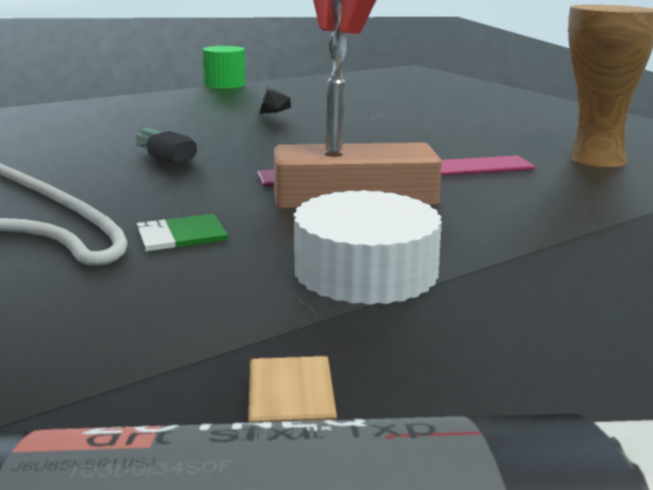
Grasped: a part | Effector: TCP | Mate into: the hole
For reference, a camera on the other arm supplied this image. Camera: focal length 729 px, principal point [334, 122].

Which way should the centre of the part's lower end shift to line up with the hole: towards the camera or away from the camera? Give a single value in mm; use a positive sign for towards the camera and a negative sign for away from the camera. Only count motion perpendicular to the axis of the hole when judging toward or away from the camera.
0.0

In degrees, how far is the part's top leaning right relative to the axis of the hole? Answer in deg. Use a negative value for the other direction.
1

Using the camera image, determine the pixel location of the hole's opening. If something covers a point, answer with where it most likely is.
[333, 154]

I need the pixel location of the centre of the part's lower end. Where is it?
[333, 150]

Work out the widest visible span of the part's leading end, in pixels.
14 px

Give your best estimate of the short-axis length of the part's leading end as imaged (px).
4 px

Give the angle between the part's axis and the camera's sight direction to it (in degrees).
71°

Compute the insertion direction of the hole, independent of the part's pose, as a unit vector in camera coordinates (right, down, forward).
[-0.02, 0.97, 0.24]

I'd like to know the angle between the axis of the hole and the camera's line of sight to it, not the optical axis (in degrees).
73°

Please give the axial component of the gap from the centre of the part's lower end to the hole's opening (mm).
1.9 mm

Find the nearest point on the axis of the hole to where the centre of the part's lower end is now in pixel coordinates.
[333, 150]

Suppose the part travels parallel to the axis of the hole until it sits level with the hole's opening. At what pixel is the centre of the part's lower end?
[333, 154]
